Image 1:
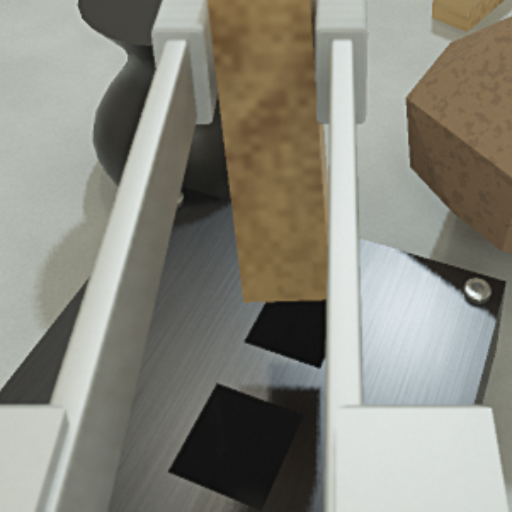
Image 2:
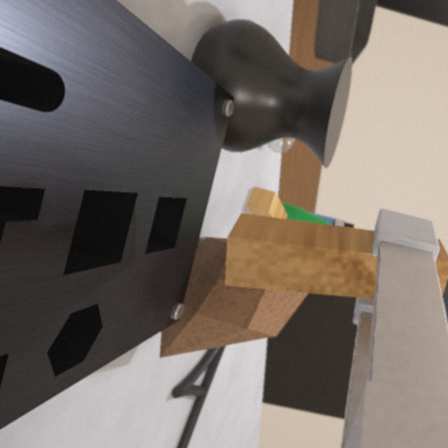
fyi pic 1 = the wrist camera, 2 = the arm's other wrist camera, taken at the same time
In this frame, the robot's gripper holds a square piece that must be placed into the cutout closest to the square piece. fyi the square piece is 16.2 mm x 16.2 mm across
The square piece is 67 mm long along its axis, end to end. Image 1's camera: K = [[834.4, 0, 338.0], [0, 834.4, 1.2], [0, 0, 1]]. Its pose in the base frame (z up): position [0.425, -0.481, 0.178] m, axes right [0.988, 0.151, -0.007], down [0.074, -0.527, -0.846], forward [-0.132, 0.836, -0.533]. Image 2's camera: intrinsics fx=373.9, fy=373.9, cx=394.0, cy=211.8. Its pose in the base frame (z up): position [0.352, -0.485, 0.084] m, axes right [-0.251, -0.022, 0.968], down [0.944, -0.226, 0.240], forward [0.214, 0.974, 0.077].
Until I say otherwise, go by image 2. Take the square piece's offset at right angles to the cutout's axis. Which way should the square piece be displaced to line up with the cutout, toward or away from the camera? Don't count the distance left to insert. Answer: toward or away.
away
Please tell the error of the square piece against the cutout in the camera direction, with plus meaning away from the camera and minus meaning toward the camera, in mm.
-5 mm
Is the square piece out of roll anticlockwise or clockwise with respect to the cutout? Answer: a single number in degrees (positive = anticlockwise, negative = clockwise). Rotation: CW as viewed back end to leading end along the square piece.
21
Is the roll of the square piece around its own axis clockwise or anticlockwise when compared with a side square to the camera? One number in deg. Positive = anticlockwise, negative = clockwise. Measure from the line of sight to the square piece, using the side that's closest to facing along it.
30
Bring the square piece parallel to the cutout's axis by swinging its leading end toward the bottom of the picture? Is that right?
No
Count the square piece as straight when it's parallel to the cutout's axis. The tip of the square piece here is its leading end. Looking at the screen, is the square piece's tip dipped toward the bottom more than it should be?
Yes
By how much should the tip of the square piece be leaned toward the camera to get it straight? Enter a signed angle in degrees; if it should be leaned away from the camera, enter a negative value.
-7°
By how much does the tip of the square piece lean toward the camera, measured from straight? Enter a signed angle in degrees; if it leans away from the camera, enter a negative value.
7°
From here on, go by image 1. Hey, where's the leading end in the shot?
[289, 271]
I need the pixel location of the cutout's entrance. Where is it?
[298, 321]
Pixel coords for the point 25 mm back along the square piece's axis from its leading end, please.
[279, 162]
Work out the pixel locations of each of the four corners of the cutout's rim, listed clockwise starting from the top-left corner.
[278, 279], [350, 302], [320, 369], [243, 342]
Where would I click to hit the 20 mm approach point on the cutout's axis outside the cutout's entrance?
[294, 258]
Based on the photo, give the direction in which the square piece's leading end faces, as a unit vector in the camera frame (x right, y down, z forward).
[0.05, 0.92, 0.39]
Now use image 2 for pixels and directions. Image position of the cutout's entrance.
[167, 224]
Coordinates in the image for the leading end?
[233, 247]
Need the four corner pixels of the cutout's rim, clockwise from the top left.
[158, 196], [187, 197], [174, 247], [144, 254]
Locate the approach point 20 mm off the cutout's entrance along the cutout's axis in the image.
[230, 238]
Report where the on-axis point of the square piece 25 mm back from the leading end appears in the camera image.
[316, 257]
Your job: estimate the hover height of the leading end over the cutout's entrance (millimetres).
23 mm
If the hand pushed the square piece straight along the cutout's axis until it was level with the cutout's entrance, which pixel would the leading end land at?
[156, 229]
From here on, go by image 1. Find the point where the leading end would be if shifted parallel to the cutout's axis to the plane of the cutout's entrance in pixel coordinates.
[293, 345]
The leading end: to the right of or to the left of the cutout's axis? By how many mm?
Left, 1 mm
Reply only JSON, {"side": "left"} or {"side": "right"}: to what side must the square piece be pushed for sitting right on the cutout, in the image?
{"side": "right"}
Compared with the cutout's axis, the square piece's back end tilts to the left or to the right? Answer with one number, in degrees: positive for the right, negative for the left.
-2
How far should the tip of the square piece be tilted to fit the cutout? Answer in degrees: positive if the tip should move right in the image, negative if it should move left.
-2°
